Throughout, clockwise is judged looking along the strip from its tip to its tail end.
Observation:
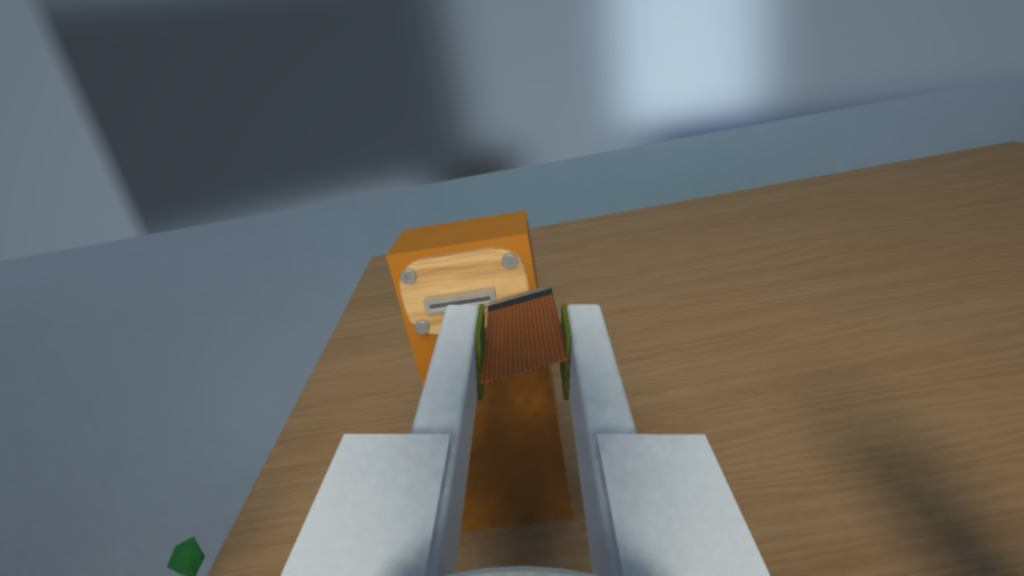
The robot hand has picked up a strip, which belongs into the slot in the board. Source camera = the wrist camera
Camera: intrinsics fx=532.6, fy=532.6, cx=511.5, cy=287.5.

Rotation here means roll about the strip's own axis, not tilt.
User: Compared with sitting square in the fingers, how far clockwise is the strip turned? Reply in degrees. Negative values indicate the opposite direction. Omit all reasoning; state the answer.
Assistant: 15.9
